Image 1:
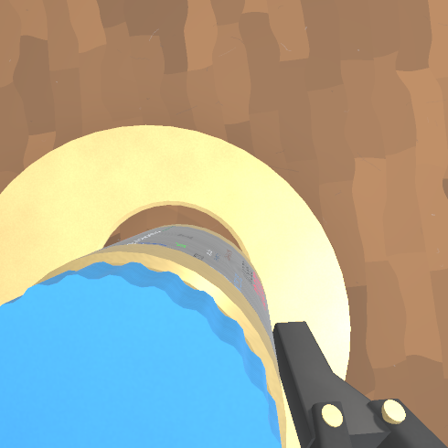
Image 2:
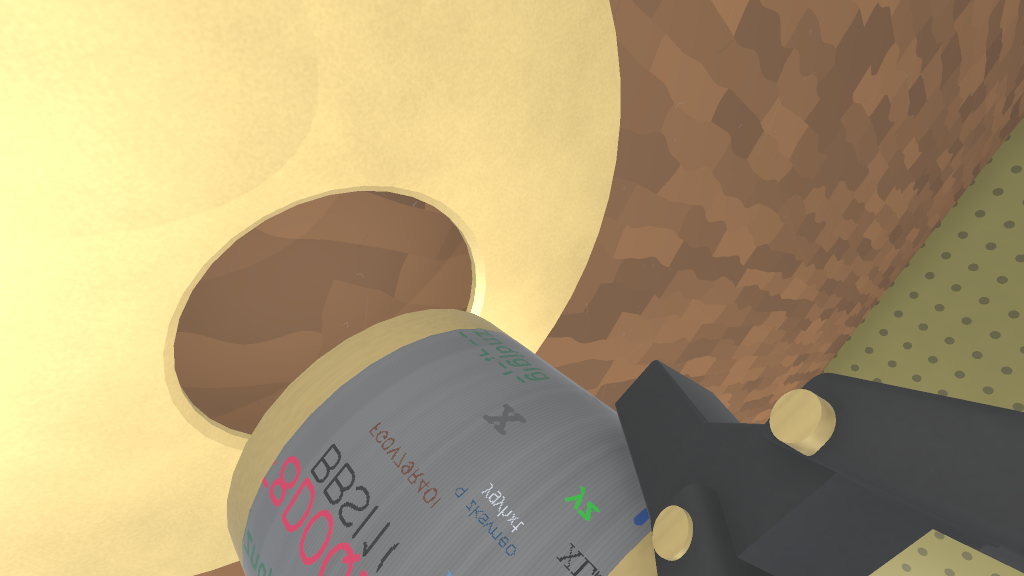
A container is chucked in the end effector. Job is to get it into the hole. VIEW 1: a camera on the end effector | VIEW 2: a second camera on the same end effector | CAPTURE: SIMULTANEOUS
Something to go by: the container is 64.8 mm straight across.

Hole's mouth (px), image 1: [170, 283]
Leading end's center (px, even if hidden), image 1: [182, 307]
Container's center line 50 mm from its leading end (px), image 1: [147, 368]
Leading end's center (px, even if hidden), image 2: [394, 442]
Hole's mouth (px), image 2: [354, 334]
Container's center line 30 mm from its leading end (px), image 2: [482, 546]
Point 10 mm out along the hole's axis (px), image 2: [371, 358]
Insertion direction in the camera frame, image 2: [-0.59, -0.53, 0.61]
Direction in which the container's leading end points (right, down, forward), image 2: [-0.66, -0.41, 0.64]
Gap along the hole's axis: 0.0306 m
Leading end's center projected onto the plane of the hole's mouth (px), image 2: [339, 354]
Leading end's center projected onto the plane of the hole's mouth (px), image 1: [184, 286]

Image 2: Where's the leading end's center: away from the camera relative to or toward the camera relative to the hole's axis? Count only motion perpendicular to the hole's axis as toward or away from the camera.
Away

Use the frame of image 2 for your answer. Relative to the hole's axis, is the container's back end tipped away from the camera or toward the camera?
Toward

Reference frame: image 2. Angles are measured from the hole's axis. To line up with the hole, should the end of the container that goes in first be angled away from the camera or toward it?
toward
